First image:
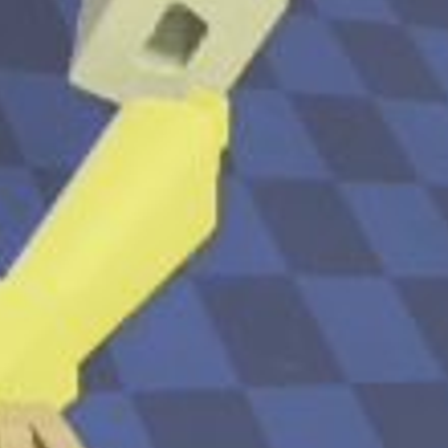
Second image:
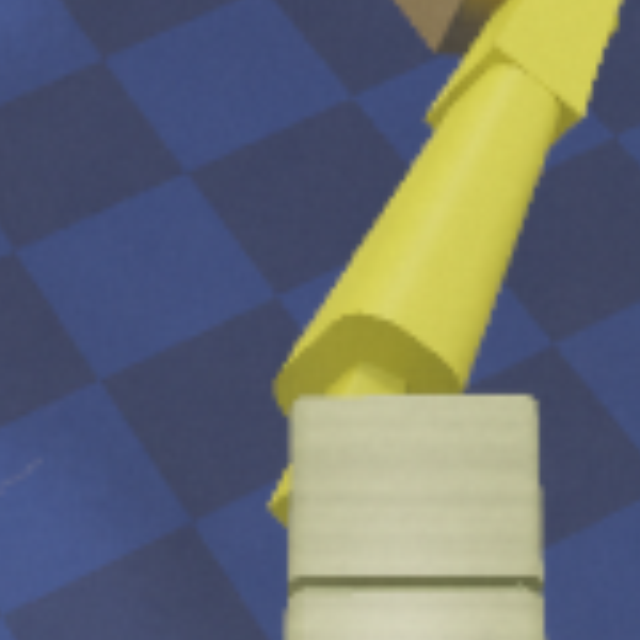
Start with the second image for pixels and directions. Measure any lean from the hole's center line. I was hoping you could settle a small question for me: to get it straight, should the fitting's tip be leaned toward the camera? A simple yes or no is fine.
No

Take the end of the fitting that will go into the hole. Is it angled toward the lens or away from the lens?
Toward the lens

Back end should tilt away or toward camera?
toward

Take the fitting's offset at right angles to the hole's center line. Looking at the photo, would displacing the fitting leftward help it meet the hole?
No

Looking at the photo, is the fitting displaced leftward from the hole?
Yes

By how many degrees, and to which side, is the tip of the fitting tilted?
21° to the left

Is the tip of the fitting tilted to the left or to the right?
The tip is tilted to the left.

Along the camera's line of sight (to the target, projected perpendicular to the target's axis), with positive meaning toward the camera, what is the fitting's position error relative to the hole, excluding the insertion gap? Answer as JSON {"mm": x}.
{"mm": -4.4}
